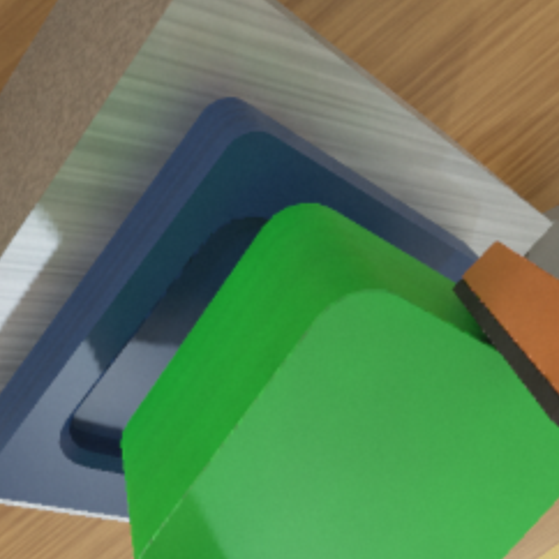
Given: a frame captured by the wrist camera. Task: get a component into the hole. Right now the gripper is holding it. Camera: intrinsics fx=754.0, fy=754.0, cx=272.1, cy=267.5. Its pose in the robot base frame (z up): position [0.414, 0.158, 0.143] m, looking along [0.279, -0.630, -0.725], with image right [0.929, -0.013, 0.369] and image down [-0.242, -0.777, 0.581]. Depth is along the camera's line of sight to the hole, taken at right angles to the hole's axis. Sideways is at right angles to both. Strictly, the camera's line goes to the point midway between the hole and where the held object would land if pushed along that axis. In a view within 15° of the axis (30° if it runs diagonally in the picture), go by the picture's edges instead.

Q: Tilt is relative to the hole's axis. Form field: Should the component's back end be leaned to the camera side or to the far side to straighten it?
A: The back end should be leaned 13° to the far side.
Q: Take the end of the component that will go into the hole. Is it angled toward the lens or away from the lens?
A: Away from the lens
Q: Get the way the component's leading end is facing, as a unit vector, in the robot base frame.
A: [0.12, -0.19, -0.97]
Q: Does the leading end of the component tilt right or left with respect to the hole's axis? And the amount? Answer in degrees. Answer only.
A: 3° right
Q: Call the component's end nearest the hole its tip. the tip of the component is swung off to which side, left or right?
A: right
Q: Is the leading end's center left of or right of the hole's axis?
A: right
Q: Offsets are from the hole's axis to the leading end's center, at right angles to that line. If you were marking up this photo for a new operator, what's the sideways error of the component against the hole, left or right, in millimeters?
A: Right, 8.7 mm
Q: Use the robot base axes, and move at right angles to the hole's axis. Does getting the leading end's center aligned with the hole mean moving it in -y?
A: yes
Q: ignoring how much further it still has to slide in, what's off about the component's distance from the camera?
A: it's too close
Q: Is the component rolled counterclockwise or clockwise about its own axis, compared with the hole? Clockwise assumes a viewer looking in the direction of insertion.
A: counterclockwise
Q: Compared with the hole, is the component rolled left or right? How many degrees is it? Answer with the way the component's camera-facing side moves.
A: 2° left
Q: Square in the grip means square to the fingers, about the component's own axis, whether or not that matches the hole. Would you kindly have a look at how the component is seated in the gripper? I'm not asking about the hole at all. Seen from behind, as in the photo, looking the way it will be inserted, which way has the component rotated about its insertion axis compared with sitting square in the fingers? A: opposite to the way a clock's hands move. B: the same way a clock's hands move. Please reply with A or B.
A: A
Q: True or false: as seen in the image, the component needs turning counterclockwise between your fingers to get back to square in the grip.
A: False
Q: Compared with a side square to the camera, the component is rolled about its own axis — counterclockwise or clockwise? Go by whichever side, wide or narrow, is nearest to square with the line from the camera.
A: counterclockwise
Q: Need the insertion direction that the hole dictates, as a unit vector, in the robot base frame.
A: [0.00, 0.00, -1.00]
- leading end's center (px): [326, 389]
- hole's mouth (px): [262, 378]
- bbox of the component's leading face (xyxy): [103, 184, 531, 540]
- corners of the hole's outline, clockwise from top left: [241, 208], [445, 314], [277, 497], [53, 452]
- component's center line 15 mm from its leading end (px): [356, 448]
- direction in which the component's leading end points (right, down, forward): [-0.24, -0.45, 0.86]
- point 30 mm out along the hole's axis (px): [333, 513]
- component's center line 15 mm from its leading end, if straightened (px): [367, 457]
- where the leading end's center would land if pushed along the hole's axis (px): [296, 340]
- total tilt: 13°
